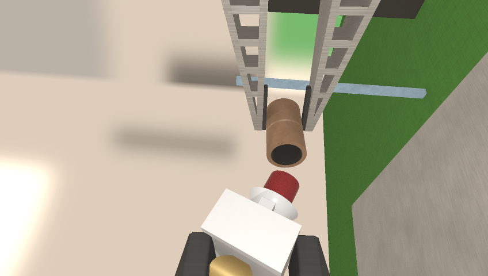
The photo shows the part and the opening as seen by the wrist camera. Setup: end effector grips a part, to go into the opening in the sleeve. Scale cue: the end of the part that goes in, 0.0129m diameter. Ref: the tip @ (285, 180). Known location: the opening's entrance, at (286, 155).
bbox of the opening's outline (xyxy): [270, 144, 302, 165]
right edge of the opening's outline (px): (302, 153)
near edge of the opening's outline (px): (285, 144)
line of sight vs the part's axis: 61 degrees
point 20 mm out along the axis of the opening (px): (289, 193)
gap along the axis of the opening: 12 mm
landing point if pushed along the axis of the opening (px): (283, 157)
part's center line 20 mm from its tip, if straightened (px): (288, 225)
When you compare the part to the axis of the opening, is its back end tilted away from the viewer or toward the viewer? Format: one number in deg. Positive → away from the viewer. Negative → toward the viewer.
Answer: 3
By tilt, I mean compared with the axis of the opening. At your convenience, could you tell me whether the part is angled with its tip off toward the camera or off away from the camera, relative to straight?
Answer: Toward
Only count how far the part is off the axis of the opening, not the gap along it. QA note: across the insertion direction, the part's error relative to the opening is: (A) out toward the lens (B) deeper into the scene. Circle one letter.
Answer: B
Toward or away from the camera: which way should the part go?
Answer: Toward the camera
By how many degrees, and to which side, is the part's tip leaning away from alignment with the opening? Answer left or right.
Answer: 28 degrees, right
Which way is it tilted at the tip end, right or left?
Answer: right
